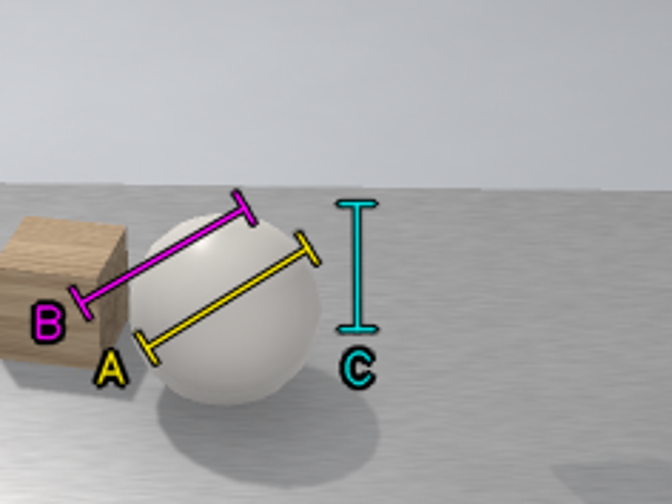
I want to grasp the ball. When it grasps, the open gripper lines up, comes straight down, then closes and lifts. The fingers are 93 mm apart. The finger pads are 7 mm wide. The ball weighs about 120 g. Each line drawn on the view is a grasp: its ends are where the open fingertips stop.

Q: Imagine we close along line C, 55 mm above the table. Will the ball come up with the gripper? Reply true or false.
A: false
